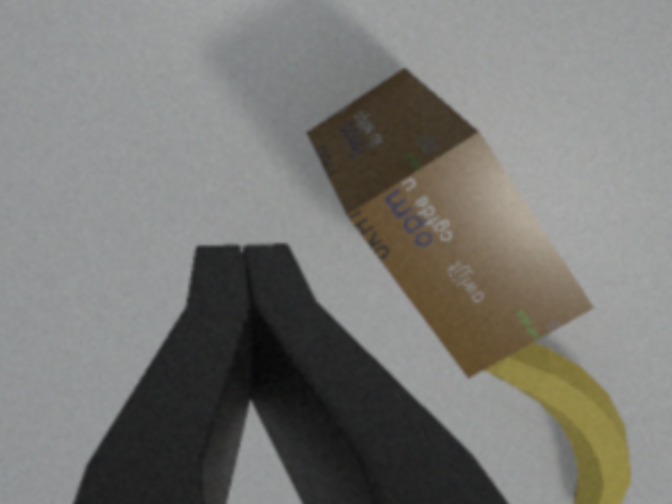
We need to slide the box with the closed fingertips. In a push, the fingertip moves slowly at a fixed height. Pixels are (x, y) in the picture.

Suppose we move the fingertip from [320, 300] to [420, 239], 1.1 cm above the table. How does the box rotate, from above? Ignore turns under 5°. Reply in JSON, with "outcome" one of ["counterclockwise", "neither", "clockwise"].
{"outcome": "counterclockwise"}
